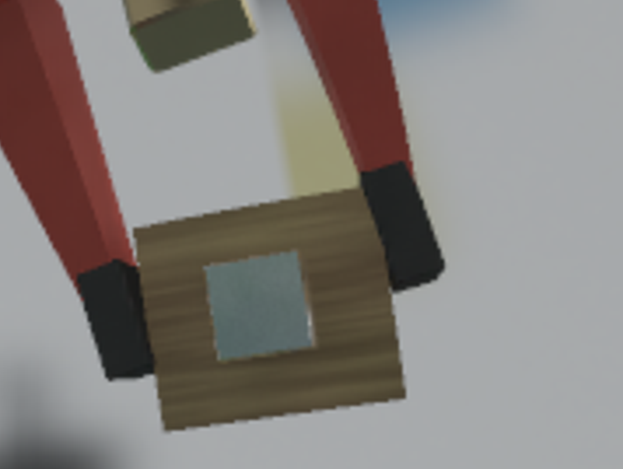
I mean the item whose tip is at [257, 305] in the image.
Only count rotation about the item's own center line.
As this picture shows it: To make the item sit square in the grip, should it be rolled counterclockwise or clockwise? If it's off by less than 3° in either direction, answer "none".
Counterclockwise
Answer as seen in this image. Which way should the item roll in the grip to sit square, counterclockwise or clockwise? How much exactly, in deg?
Counterclockwise, 9°
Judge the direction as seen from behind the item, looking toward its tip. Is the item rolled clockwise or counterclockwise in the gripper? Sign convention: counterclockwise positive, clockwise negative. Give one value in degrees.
+9
